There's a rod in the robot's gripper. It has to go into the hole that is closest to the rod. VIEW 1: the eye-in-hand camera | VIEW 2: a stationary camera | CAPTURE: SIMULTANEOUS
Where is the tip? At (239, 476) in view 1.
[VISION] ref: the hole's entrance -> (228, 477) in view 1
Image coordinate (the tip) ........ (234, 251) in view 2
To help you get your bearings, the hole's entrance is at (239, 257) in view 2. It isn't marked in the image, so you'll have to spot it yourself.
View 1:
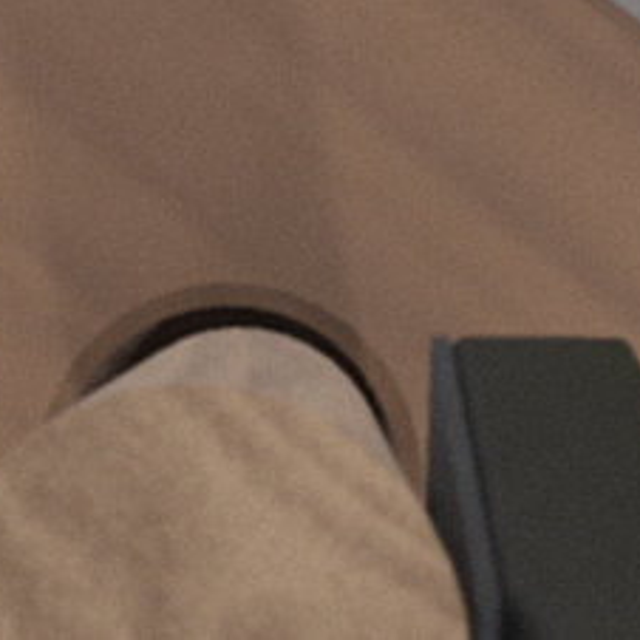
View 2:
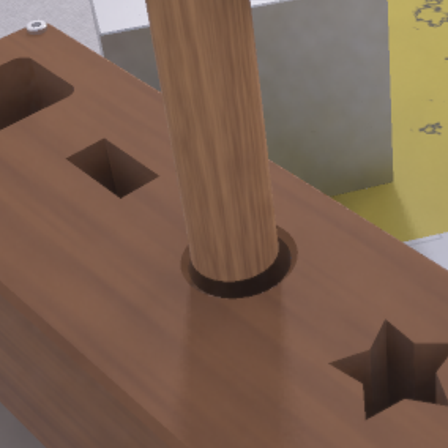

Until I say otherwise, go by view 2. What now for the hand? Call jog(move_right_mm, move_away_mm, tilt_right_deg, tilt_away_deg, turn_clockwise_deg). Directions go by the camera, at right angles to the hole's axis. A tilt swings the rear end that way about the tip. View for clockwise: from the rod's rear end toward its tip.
jog(0.8, 0.0, 0, 0, 0)

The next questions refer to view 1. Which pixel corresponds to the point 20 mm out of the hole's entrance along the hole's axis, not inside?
(221, 500)

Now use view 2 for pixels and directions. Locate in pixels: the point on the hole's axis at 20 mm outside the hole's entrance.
(229, 186)

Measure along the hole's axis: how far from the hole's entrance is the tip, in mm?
2.0 mm

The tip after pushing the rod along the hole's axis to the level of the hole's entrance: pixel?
(235, 257)

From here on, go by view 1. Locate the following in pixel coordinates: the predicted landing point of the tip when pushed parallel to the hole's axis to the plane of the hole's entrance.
(239, 473)
